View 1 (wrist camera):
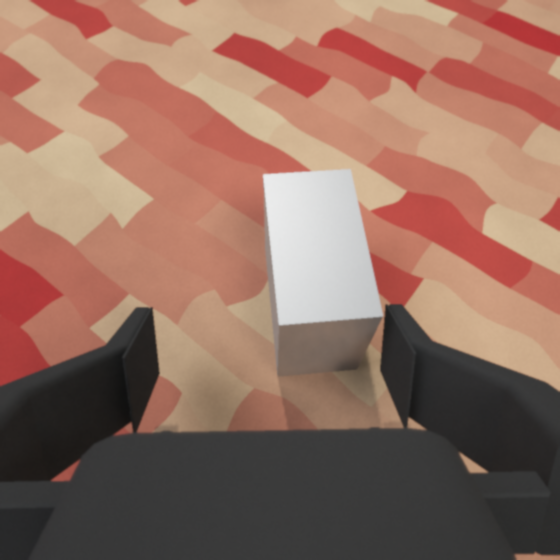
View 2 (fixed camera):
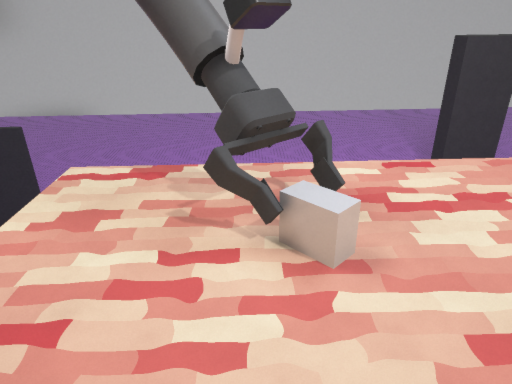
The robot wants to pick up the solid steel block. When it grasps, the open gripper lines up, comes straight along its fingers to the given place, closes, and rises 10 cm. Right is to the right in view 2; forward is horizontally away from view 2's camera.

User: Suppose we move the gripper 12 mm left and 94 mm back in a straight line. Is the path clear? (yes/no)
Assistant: no
